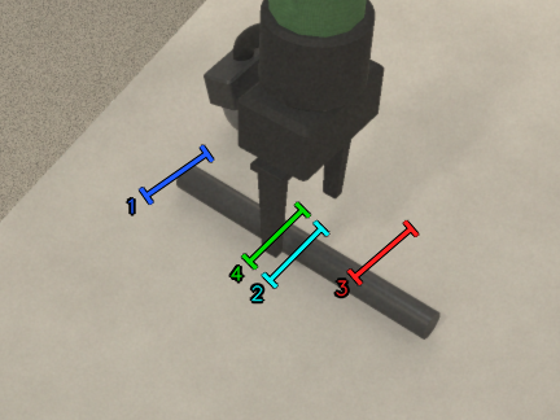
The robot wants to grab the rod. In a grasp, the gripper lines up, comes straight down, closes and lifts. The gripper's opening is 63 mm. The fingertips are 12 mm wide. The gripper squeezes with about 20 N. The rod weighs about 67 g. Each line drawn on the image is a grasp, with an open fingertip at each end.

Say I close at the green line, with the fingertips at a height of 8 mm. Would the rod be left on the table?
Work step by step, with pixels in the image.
Open fingertips: (249, 261) and (302, 209)
Way in: clear.
The fingers overlap it by 13 mm from their tips.
Width at the pads: 20 mm
Once gripped, the pads press on it head-on.
Weight: about 67 g
Center of mass: (301, 246), 21 mm horizontally from the middle of where it's gripped
The pads can hold that.
Answer: No
